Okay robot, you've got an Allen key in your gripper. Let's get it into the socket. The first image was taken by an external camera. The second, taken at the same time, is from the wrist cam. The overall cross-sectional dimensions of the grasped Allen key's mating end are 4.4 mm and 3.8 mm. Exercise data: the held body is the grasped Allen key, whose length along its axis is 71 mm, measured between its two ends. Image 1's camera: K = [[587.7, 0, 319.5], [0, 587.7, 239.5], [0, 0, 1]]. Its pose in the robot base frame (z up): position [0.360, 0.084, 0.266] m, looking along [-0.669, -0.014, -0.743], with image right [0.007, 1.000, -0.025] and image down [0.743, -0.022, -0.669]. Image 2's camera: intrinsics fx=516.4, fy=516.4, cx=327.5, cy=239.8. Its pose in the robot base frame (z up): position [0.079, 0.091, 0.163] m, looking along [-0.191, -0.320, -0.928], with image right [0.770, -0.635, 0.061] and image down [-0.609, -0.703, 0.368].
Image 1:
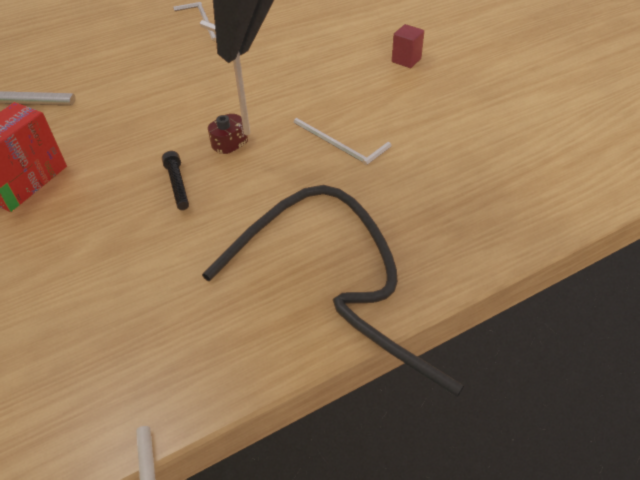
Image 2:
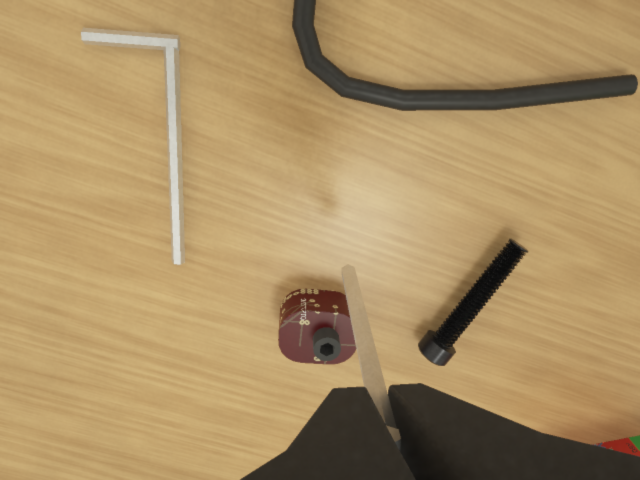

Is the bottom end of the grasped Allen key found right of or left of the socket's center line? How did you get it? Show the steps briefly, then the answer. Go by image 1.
Leading end at [247, 133], socket at [222, 118]
Gap along the axis ≈ 5.0 mm
Pushed straight in, it lands at [248, 139]
Its miss has a component of 22.0 px right
Scale that way ≈ 1.49 px/mm
Offset = 22.0 / 1.49 = 14.8 mm
Final answer: right
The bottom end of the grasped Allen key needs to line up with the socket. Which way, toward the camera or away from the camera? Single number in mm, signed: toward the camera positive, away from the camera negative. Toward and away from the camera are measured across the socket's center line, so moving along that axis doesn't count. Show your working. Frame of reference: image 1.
Image 1: leading end at [247, 133], socket at [222, 118]
Image 2: leading end at [348, 270], socket at [327, 349]
Let g be the gap along the axis, d the offset away from image 1's camera, and s the offset to the right in image 1
s ≈ 14.8 mm
In image 1 it looks -11.8 mm out along the axis: 0.81 g + 0.58 d - 0.01 s = -11.8
In image 2 it looks 8.5 mm across the axis (right is positive): -0.71 d - 0.71 s = 8.5
Solving: g = 4.8 mm, d = -26.8 mm
Final answer: -26.8
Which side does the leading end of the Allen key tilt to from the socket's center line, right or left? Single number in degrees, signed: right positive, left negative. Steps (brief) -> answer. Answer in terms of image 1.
Leading end at [247, 133]
50 mm back along its center line: [237, 65]
If it were straight, that would be at [237, 65]
The difference has a component of 0.0 px left
At about 1.69 px/mm, that's 0.0 / 1.69 = 0.0 mm
Its tail end leans asin(0.0 / 50) = 0° that way
Final answer: 0
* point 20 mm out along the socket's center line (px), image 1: [218, 93]
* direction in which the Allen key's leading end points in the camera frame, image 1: [0.02, 0.67, 0.74]
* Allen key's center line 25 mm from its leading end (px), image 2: [357, 313]
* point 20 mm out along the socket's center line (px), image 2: [331, 389]
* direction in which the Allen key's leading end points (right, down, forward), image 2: [-0.06, -0.37, 0.93]
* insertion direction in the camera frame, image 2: [-0.06, -0.37, 0.93]
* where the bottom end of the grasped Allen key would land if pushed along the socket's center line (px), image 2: [346, 263]
